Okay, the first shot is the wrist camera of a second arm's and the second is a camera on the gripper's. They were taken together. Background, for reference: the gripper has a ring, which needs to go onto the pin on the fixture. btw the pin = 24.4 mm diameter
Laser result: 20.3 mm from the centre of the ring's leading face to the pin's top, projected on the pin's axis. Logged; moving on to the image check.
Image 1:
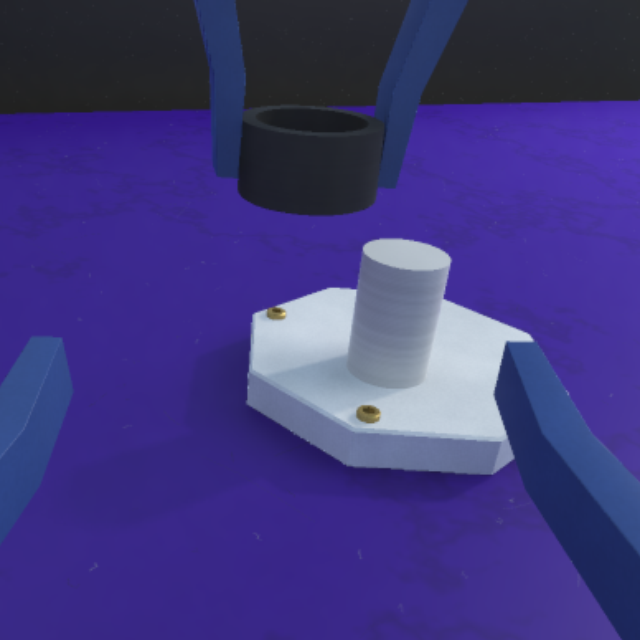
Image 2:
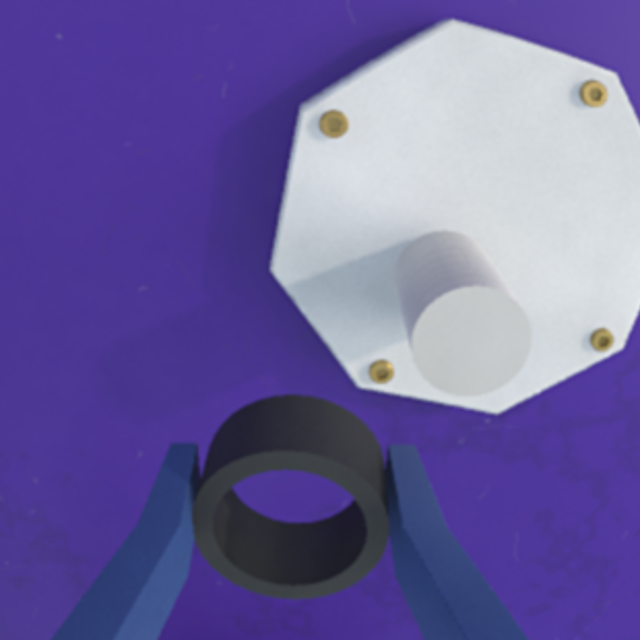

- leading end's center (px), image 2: [295, 470]
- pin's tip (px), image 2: [472, 343]
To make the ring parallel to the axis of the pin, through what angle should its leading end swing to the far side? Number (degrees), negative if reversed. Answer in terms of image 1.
-1
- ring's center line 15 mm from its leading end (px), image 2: [290, 525]
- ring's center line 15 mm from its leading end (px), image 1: [311, 127]
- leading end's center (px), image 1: [306, 194]
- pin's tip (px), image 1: [406, 253]
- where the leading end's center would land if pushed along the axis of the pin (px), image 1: [298, 275]
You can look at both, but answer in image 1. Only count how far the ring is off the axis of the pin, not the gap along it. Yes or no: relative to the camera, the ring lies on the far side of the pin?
No
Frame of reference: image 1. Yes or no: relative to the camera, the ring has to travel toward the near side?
No
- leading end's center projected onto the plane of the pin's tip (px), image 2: [298, 411]
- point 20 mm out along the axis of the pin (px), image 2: [494, 395]
